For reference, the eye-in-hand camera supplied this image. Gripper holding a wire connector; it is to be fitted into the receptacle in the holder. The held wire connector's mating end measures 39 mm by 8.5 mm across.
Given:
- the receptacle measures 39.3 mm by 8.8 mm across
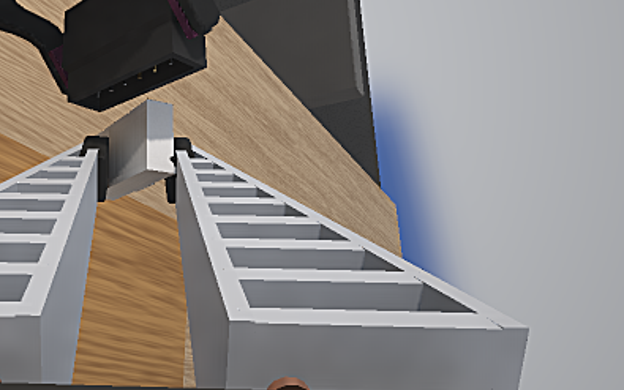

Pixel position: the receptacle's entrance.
(132, 85)
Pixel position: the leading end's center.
(130, 121)
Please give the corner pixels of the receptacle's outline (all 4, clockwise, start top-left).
(77, 101), (172, 57), (195, 67), (99, 108)
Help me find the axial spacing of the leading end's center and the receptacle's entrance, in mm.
2.5
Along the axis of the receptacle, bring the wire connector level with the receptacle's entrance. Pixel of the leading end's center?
(129, 114)
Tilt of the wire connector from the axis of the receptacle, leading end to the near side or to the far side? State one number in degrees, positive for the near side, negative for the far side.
0
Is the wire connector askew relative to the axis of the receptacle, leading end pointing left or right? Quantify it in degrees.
1° right
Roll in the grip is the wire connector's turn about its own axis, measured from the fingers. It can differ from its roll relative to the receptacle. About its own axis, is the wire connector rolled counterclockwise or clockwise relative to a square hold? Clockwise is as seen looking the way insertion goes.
Clockwise
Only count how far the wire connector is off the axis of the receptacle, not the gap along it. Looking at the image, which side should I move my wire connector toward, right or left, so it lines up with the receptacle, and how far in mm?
Right, 0.7 mm
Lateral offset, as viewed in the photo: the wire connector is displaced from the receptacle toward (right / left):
Left
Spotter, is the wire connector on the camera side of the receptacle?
No
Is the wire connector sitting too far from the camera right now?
Yes
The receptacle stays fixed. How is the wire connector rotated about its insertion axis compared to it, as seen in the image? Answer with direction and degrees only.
counterclockwise 16 degrees
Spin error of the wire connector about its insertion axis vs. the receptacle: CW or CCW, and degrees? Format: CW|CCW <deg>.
CCW 16
